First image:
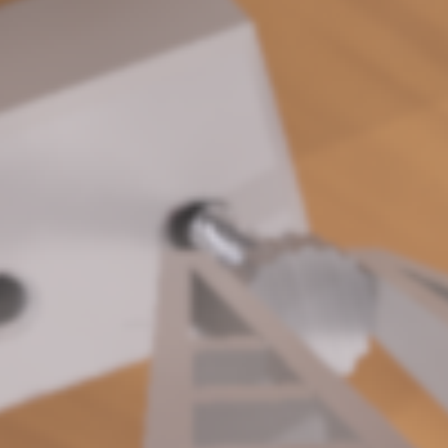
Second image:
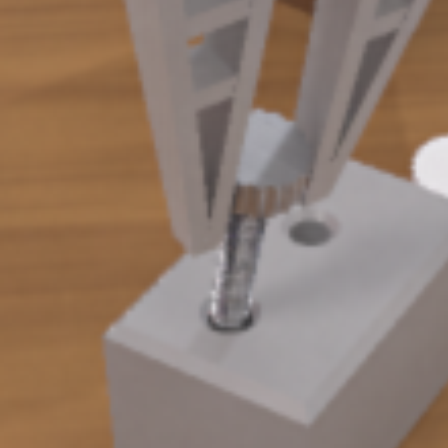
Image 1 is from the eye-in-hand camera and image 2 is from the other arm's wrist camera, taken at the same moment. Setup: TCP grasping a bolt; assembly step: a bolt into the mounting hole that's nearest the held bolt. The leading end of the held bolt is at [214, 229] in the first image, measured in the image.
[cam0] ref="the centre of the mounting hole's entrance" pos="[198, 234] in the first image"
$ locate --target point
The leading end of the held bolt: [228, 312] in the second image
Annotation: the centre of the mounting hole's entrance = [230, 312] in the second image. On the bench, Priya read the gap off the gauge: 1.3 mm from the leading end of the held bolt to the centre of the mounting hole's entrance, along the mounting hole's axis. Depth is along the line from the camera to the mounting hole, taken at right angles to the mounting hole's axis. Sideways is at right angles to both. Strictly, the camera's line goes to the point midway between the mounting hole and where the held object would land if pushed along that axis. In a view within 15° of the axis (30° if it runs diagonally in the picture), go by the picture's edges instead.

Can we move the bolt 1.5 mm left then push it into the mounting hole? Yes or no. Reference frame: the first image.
No. Tilt the bolt's back end 6 deg left and 11 deg farther from the camera, pivoting on its tip. Then make that move, and push it straight in.
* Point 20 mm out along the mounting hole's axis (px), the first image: [253, 338]
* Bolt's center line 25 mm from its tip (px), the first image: [291, 305]
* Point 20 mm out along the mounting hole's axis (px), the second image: [228, 185]
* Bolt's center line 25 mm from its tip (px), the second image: [255, 173]
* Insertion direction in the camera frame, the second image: [-0.01, 0.60, 0.80]
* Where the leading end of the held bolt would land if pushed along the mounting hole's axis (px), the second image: [228, 320]
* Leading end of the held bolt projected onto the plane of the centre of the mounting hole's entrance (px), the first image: [211, 223]

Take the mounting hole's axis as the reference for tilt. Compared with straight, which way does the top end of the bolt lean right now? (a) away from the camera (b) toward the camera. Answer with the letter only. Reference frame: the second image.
b

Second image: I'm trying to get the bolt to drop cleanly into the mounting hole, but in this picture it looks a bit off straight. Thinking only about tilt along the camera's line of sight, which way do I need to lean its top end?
Away from the camera
